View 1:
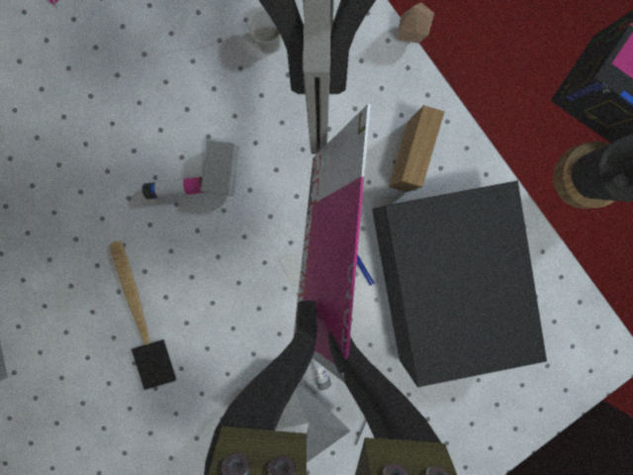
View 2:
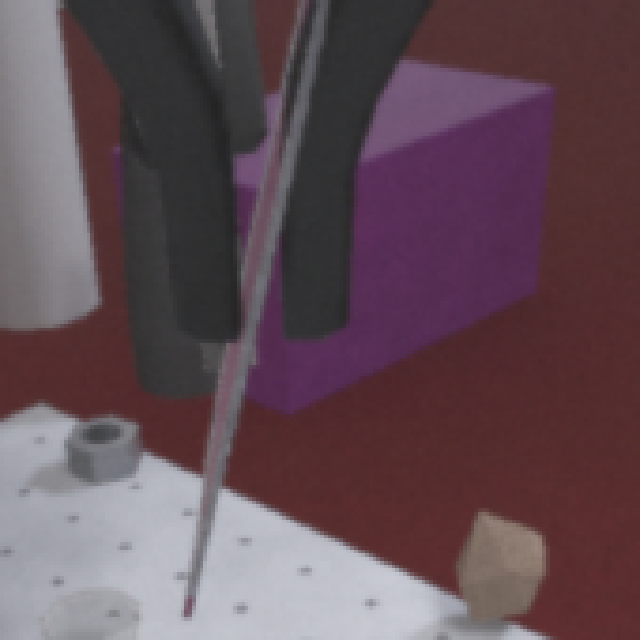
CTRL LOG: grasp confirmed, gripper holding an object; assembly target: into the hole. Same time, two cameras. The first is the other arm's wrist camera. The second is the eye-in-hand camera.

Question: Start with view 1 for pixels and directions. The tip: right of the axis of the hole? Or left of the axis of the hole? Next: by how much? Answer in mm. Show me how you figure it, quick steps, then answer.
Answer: Tip at [336, 135], hole at [317, 123]
Gap along the axis ≈ 1.0 mm
Pushed straight in, it lands at [336, 133]
Its miss has a component of 18.3 px right
Scale that way ≈ 2.59 px/mm
Offset = 18.3 / 2.59 = 7.1 mm
=> Right, 7.1 mm

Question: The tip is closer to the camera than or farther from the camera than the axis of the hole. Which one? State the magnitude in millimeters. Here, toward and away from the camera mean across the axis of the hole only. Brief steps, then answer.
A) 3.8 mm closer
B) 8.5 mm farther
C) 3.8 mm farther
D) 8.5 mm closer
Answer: Tip at [336, 135], hole at [317, 123]
Gap along the axis ≈ 1.0 mm
Pushed straight in, it lands at [336, 133]
Its miss has a component of 10.2 px farther from the camera
Scale that way ≈ 1.2 px/mm
Offset = 10.2 / 1.2 = 8.5 mm
=> B

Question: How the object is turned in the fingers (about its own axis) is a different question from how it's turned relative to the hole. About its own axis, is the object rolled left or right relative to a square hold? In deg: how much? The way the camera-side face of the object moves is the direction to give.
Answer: Right, 15°

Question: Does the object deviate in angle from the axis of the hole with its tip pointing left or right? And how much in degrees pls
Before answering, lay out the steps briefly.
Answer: Tip at [336, 135]
50 mm back along its center line: [323, 260]
If it were straight, that would be at [335, 261]
The difference has a component of 12.2 px left
At about 2.65 px/mm, that's 12.2 / 2.65 = 4.6 mm
Its tail end leans asin(4.6 / 50) = 5° that way, so its tip points right
=> Right, 5°

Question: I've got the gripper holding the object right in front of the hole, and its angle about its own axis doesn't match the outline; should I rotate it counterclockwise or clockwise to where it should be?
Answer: Rotate it 21° counterclockwise.
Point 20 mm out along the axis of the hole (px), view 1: [317, 174]
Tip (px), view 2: [260, 203]
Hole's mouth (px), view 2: [201, 142]
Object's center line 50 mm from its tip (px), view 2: [254, 267]
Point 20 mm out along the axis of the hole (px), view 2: [208, 157]
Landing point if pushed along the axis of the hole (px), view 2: [259, 202]

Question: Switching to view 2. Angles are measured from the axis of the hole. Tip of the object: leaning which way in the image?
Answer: Right

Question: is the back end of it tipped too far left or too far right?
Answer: left
